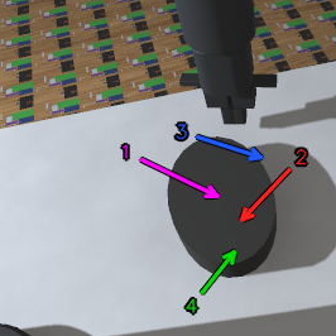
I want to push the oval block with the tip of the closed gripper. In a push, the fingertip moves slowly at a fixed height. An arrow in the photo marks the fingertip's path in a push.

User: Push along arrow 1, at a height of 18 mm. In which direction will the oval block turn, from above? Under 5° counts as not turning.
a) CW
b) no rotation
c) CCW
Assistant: b
